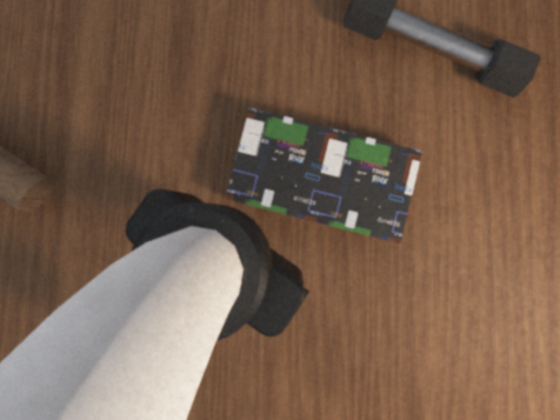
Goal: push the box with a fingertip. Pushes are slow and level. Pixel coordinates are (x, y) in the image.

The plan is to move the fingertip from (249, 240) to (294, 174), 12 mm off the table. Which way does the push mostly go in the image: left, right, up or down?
up

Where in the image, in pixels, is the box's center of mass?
(322, 176)

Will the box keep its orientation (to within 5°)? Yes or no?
No
